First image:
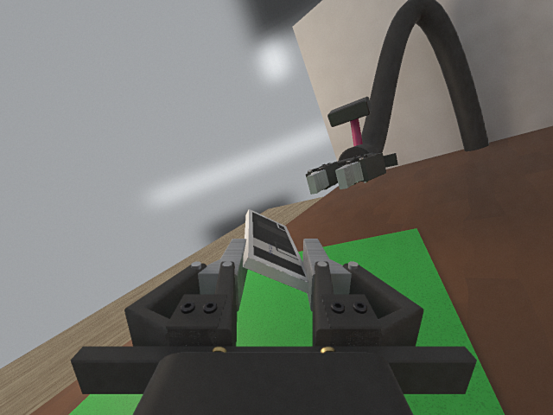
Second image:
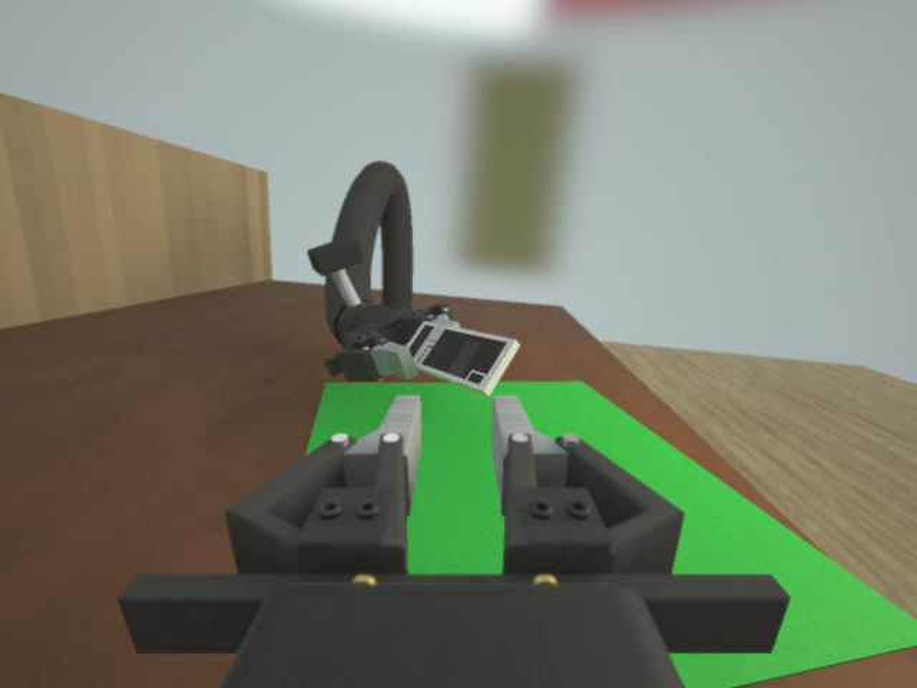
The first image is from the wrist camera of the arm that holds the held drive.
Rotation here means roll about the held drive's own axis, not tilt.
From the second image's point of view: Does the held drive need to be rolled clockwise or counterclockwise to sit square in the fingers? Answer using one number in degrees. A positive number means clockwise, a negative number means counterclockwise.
+27

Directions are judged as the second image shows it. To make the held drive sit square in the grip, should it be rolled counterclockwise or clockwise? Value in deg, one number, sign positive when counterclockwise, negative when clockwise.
-27

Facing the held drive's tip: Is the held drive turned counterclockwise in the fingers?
Yes

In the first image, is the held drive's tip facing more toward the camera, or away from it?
Away

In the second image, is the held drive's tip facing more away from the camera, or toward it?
Toward

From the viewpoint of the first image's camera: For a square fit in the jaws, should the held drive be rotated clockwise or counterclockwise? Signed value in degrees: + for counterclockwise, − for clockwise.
+27
